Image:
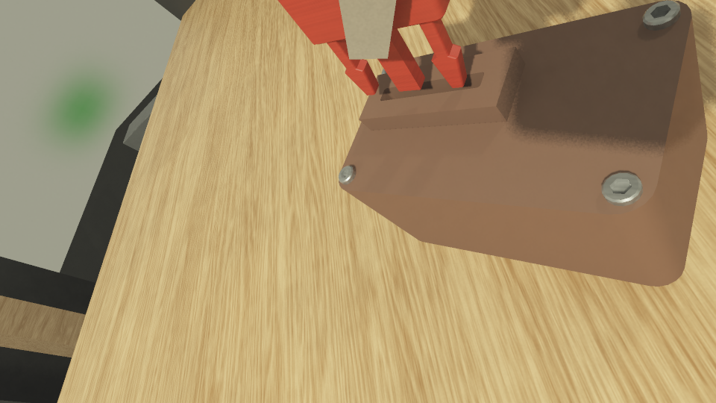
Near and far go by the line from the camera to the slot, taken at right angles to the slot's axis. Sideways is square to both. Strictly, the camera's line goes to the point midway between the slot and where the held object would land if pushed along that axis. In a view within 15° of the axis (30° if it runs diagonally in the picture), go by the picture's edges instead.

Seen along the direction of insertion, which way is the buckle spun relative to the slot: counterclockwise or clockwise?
It's spun counterclockwise.
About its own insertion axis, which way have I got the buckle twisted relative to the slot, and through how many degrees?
Counterclockwise, through 3.6 degrees.
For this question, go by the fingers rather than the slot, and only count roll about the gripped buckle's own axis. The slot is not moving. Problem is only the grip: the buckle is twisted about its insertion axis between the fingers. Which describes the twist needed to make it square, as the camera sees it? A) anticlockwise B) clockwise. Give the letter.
A
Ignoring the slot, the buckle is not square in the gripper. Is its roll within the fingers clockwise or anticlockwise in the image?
Clockwise
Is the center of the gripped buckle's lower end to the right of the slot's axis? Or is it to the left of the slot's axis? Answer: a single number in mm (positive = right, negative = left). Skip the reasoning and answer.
-2.7
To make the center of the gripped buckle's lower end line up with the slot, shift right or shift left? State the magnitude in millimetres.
2.7 mm right
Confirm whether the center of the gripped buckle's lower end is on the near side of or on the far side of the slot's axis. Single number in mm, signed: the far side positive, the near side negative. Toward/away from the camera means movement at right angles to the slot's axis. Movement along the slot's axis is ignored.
-0.7
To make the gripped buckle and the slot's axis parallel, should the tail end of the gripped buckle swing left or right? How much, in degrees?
7.4° left
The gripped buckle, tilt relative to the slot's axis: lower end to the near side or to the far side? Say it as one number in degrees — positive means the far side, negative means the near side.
4.9
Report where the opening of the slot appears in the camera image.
(426, 88)
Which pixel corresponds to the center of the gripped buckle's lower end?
(412, 85)
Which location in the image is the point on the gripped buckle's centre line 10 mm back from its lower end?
(398, 62)
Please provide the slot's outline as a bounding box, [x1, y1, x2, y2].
[379, 71, 485, 101]
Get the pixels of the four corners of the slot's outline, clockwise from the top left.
(384, 88), (485, 71), (479, 87), (379, 101)
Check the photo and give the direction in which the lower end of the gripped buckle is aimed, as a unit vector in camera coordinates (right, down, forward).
[0.51, 0.45, 0.73]
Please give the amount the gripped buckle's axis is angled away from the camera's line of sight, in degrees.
50.0
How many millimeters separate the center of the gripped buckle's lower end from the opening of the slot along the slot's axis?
4.8 mm
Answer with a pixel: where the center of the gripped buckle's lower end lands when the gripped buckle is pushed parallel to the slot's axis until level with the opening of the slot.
(421, 95)
